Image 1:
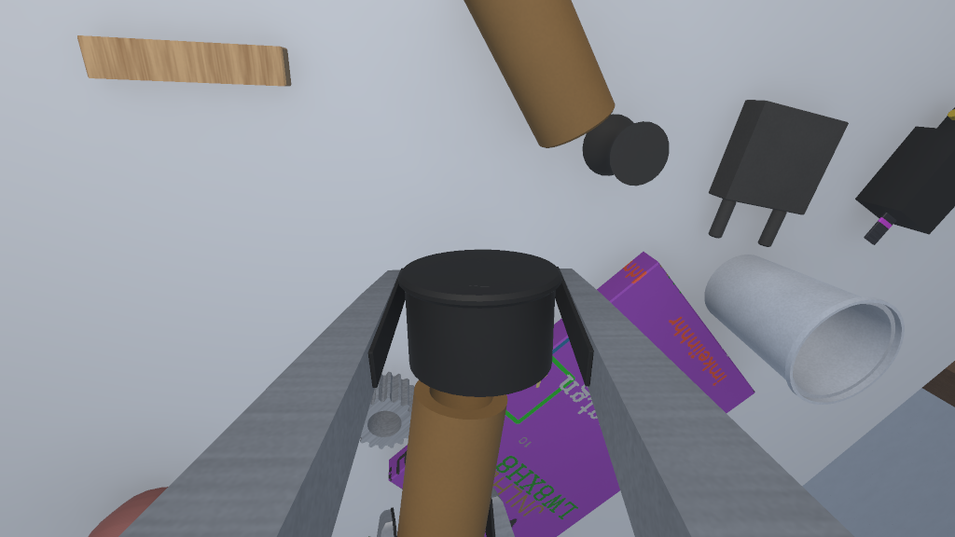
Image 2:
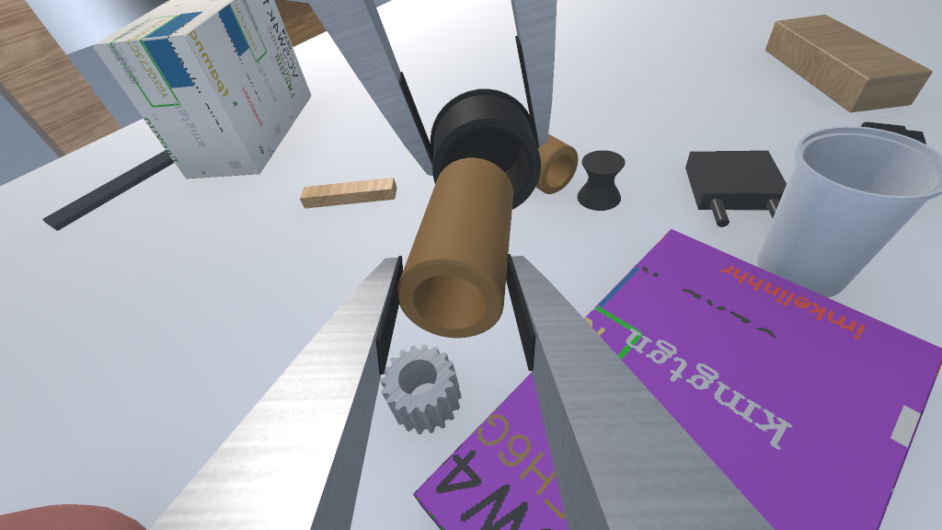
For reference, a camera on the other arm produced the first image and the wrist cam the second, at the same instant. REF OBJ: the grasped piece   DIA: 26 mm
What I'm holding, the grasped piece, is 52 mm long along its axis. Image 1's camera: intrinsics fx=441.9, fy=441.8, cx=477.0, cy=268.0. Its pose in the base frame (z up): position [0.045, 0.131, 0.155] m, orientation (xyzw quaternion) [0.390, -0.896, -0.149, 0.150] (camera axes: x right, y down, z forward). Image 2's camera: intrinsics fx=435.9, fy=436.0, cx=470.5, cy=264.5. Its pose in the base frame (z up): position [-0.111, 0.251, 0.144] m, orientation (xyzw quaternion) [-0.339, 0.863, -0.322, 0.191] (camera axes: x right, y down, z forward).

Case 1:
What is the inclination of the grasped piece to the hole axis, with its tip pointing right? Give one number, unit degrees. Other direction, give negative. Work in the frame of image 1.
9
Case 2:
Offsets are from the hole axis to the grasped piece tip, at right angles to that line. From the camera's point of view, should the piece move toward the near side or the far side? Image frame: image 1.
Toward the near side.
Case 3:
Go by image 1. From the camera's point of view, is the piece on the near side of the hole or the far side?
The far side.
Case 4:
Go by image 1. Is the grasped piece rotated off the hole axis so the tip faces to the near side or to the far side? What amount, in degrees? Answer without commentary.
3 deg to the far side
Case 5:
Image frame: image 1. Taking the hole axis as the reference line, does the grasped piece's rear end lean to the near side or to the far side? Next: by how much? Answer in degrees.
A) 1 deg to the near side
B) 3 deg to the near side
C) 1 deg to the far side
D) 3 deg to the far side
B
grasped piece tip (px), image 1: [461, 392]
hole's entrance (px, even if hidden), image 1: [480, 357]
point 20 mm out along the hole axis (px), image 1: [481, 421]
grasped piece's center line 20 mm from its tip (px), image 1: [452, 455]
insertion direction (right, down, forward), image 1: [-0.01, -0.96, -0.29]
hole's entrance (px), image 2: [486, 171]
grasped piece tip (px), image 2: [473, 194]
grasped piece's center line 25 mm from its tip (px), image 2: [464, 237]
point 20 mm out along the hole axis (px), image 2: [491, 202]
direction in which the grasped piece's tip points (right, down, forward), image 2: [0.12, -0.63, 0.77]
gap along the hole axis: 11.3 mm
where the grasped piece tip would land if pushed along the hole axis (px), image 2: [472, 177]
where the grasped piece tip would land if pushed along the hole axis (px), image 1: [460, 355]
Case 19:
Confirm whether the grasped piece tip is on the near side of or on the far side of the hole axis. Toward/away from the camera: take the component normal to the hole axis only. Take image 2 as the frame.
far side
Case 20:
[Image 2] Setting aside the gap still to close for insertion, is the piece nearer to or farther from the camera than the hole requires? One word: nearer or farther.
farther
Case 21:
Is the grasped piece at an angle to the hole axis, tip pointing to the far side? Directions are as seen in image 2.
yes
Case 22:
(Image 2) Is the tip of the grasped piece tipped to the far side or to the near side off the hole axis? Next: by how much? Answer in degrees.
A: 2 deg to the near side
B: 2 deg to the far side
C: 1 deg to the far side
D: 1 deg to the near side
B
